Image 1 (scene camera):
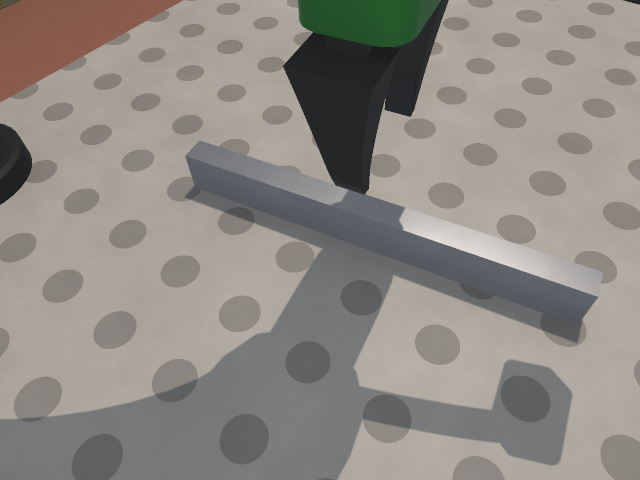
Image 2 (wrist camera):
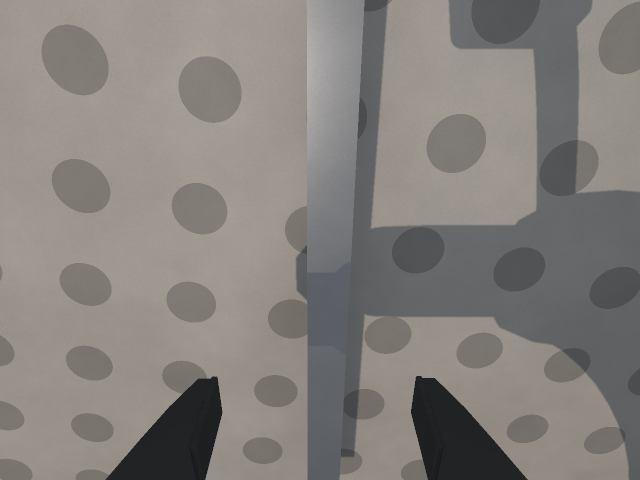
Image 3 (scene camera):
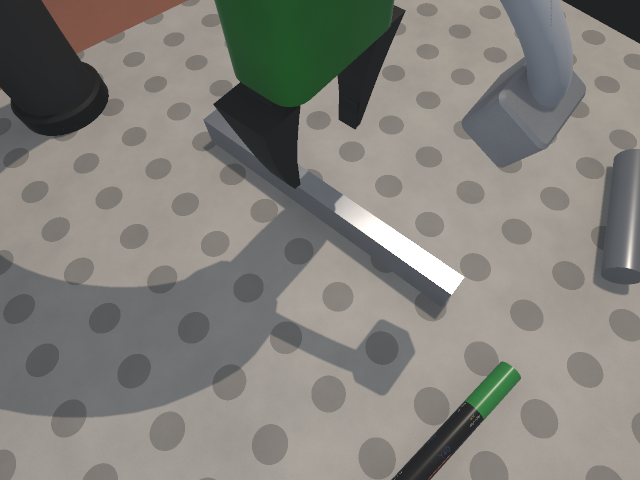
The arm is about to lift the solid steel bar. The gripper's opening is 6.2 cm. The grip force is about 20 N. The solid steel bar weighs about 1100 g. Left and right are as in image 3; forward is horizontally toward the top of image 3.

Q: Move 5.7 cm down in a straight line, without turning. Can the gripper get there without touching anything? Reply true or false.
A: true
